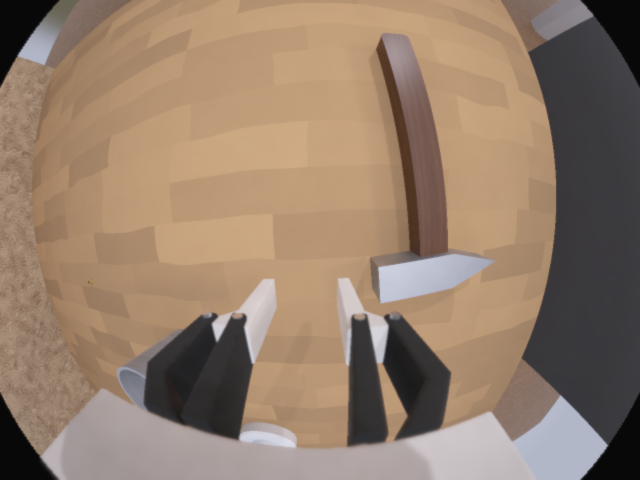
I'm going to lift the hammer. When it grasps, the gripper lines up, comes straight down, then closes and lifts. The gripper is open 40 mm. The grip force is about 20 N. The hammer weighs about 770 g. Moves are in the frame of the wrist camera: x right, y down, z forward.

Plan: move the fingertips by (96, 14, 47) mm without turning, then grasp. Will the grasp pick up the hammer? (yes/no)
no
